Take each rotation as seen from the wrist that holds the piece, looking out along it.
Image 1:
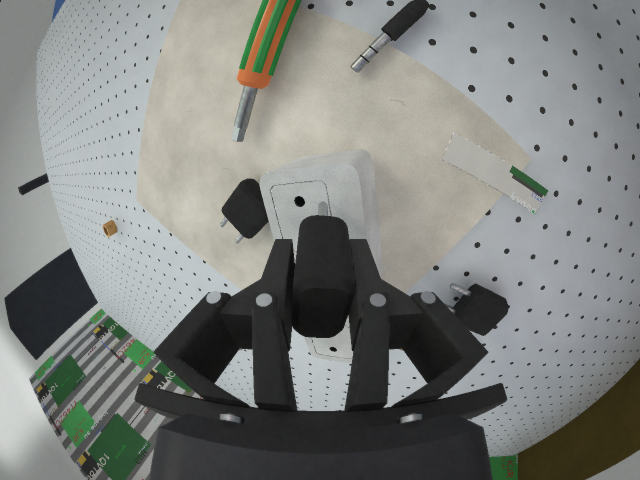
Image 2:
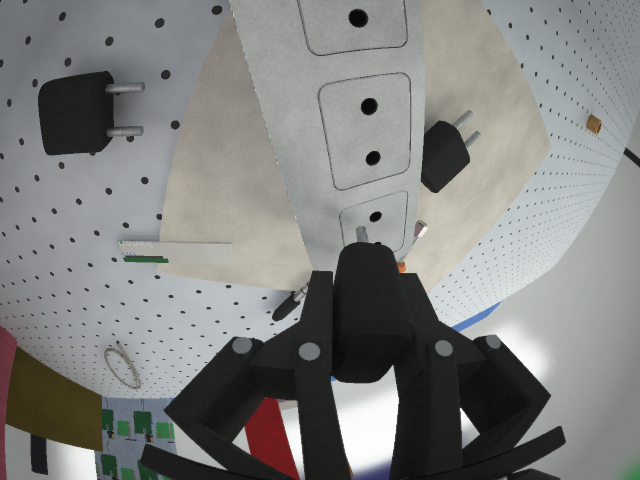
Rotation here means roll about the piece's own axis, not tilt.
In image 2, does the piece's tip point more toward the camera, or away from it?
away
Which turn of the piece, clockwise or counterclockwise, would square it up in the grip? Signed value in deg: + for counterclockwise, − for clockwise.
6
